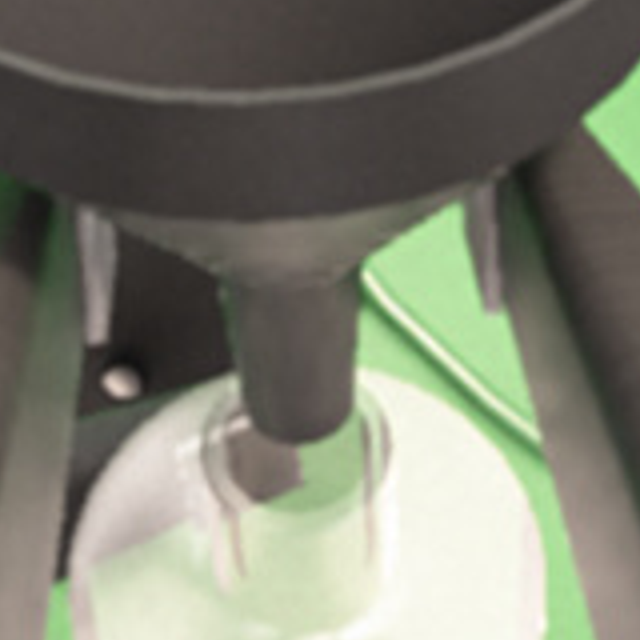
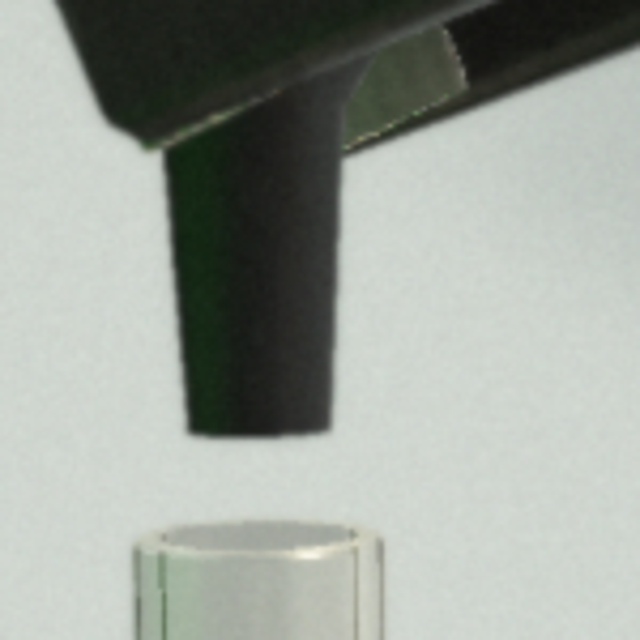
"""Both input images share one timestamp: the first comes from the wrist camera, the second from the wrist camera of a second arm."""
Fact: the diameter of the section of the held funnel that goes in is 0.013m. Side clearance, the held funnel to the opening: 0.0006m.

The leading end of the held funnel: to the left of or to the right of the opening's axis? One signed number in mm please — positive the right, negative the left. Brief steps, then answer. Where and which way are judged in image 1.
Leading end at (298, 395), opening at (296, 443)
Gap along the axis ≈ 7.3 mm
Pushed straight in, it lands at (302, 443)
Its miss has a component of 6.0 px to the right
Scale that way ≈ 10.79 px/mm
Offset = 6.0 / 10.79 = 0.6 mm
Answer: +0.6

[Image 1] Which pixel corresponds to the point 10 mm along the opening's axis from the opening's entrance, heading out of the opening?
(291, 377)

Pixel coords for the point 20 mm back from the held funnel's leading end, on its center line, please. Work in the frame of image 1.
(288, 248)

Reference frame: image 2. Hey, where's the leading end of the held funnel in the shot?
(259, 431)

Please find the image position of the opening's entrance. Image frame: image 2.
(258, 535)

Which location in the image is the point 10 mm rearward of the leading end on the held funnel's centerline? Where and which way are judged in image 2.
(256, 289)

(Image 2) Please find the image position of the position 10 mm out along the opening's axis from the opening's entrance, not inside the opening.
(255, 394)

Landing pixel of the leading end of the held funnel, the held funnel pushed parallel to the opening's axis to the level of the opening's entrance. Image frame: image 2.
(261, 534)
